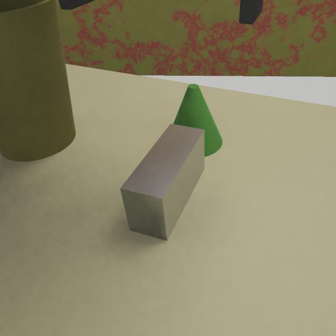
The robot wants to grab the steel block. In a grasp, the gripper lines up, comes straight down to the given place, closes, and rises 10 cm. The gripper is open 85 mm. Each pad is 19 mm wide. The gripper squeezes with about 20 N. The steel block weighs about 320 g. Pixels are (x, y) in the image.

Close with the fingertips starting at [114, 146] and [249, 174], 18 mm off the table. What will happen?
It's held firmly, and lifts cleanly.
